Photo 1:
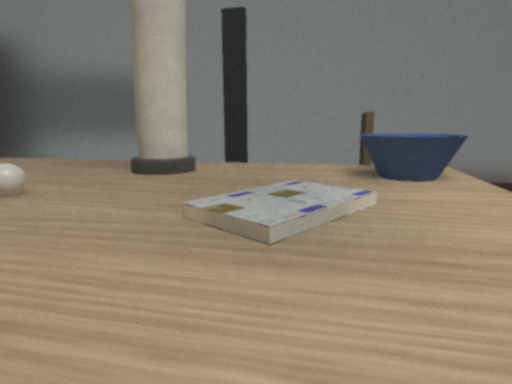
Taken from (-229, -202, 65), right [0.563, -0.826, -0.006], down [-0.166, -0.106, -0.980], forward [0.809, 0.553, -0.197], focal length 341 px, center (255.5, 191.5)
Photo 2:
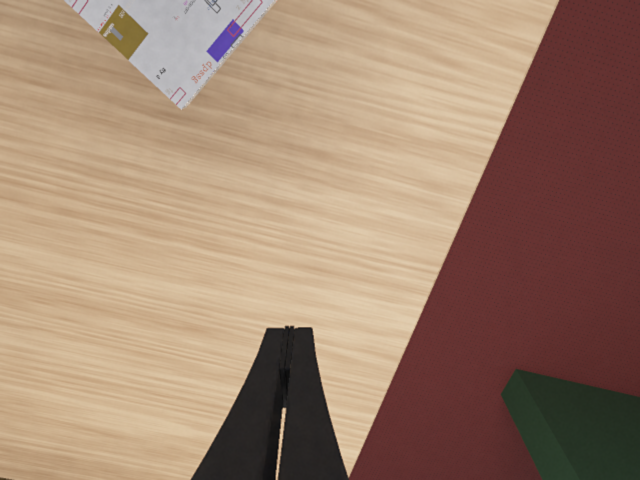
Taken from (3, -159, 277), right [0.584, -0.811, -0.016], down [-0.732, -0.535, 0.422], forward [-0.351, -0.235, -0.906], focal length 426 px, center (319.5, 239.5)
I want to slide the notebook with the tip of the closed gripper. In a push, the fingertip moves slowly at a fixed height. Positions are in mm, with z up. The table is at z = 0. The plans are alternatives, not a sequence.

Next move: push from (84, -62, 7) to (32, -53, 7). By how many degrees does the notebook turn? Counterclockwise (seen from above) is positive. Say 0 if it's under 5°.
14

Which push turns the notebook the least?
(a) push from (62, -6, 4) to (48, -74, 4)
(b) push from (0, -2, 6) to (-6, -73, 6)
(b)

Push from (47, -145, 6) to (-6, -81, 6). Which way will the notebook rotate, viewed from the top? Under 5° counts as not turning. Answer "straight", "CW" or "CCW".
CCW

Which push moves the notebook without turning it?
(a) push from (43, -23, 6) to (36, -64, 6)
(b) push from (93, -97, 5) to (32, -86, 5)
(b)

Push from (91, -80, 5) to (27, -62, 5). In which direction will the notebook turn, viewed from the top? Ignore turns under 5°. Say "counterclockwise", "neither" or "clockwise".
counterclockwise

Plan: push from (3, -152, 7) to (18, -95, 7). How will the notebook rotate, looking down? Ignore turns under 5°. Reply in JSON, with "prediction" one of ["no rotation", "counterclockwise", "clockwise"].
{"prediction": "counterclockwise"}

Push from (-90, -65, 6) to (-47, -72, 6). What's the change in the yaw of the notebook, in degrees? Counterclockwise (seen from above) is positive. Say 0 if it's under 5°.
0

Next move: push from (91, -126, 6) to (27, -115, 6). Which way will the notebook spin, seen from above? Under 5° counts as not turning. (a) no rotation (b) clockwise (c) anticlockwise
b

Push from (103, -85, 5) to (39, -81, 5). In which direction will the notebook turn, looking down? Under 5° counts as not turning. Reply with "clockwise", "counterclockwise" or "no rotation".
no rotation

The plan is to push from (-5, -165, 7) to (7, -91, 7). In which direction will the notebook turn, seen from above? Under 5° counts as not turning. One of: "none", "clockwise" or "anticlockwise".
anticlockwise
